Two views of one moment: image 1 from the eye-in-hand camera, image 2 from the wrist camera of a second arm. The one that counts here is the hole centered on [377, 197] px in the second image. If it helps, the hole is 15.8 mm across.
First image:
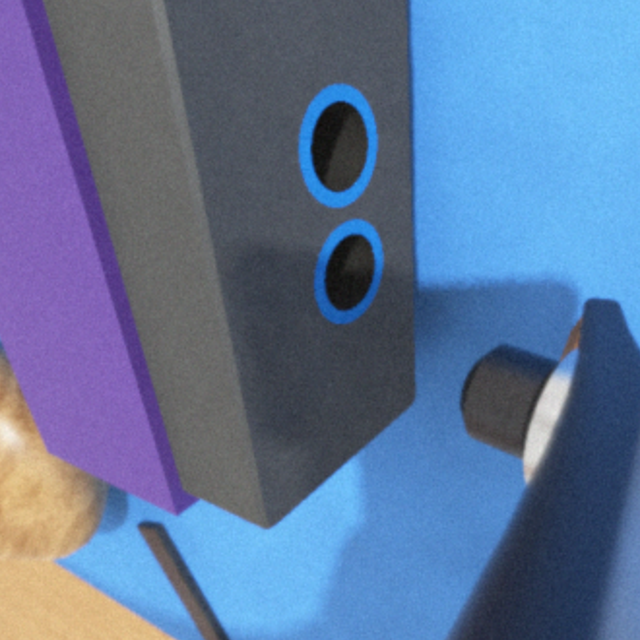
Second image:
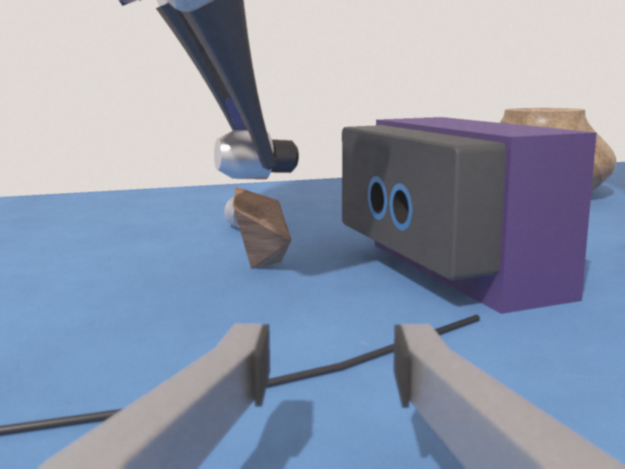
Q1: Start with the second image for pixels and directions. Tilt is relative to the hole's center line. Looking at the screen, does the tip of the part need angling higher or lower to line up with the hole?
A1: Higher

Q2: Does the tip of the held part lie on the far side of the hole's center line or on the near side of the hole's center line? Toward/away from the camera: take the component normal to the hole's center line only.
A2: near side

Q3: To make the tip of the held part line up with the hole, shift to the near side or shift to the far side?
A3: far side
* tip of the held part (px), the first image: [480, 387]
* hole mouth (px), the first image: [350, 272]
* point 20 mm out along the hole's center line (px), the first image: [436, 297]
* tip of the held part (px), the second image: [295, 156]
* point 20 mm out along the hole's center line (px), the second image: [339, 201]
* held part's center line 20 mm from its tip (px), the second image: [253, 155]
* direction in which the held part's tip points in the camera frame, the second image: [0.93, -0.01, 0.37]
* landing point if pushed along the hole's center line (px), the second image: [377, 152]
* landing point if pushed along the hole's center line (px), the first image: [268, 316]
